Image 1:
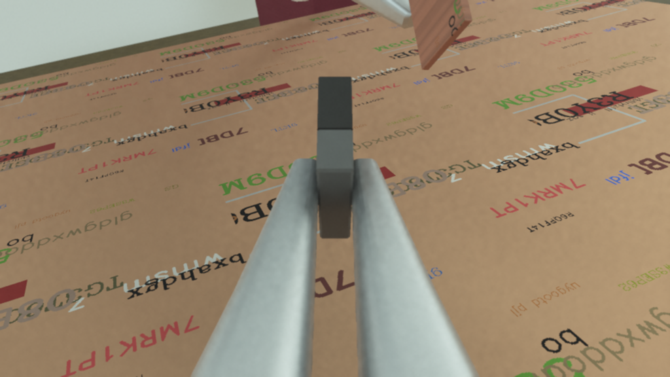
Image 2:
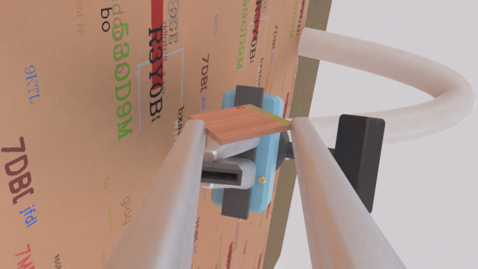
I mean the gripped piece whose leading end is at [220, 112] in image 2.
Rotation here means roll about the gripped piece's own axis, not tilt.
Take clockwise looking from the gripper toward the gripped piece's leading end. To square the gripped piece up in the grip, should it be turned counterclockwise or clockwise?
clockwise
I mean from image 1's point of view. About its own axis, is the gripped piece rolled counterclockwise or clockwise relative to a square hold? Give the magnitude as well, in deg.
4° clockwise
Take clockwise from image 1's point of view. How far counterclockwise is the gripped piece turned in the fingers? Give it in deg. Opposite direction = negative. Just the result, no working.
-4
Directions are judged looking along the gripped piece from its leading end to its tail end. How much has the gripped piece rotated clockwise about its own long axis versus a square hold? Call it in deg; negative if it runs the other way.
4
